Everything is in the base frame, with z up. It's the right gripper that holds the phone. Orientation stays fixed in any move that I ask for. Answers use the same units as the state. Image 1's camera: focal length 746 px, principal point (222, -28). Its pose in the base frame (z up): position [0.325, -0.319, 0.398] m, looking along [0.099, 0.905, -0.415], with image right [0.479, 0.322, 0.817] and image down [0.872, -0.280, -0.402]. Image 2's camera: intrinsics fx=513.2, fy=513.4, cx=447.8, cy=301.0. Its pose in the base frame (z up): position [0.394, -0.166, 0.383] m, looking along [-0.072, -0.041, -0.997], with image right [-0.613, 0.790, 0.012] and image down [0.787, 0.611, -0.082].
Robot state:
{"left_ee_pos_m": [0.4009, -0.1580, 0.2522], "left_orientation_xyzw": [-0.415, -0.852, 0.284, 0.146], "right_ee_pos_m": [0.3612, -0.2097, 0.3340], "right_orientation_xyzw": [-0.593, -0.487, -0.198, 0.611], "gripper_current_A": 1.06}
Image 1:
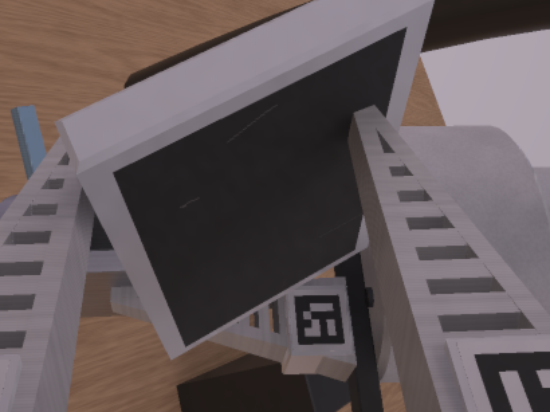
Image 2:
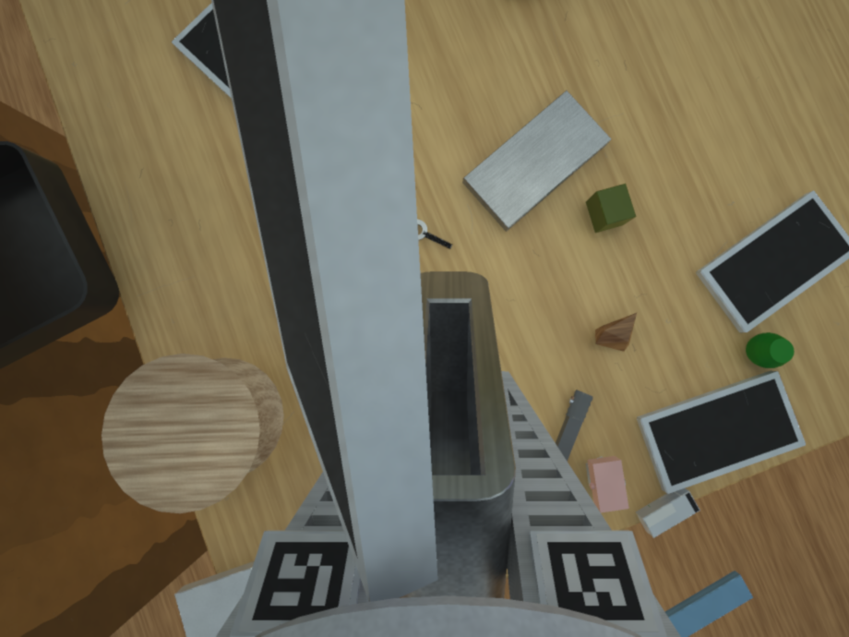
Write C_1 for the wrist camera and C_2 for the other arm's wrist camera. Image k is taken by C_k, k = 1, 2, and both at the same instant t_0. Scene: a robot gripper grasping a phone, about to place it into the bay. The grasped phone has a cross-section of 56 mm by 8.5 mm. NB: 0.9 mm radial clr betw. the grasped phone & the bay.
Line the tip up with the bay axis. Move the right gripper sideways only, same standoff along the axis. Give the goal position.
[0.3384, -0.2050, 0.3118]
